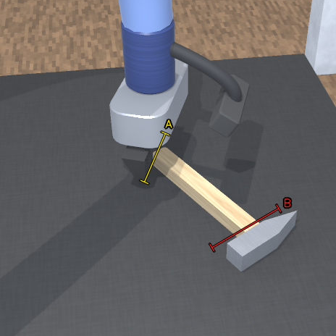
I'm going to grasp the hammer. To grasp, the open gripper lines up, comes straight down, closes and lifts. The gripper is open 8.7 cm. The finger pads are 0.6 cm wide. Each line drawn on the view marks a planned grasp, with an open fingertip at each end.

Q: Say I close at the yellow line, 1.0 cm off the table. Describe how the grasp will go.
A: It slips out as the fingers close.
